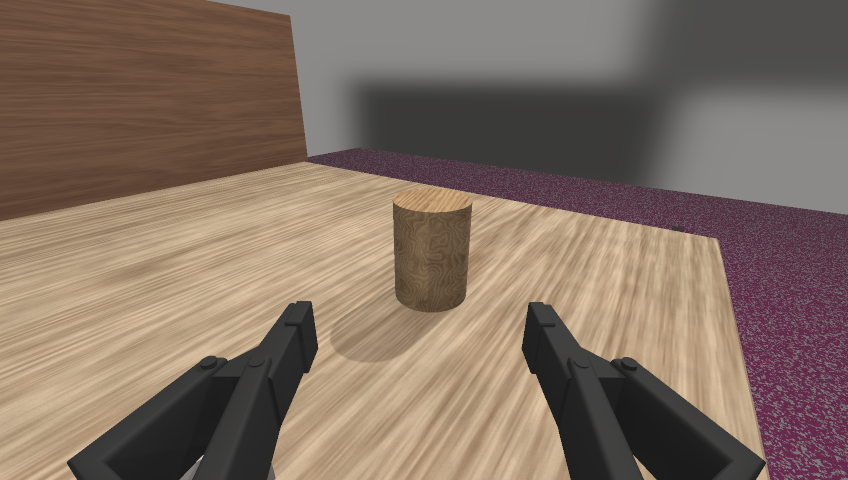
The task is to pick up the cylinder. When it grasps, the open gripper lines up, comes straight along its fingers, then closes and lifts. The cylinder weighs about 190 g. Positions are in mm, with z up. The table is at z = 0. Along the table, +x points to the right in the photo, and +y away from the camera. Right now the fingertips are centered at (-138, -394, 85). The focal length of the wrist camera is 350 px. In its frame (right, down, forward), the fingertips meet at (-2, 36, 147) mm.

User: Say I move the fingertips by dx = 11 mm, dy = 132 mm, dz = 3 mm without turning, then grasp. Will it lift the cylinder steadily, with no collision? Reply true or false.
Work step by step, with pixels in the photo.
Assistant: Open fingertips: (378, 213) and (493, 214)
Their height above the table: 88 mm
Way in: clear.
The fingers overlap it by 4 mm from their tips.
They meet a corner or a slope.
That's too steep for friction to hold.
Answer: false

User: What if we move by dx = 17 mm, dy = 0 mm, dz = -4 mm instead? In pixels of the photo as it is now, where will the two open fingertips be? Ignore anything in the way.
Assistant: (357, 332) and (563, 333)

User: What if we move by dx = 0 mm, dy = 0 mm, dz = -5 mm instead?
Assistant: (317, 335) and (522, 335)
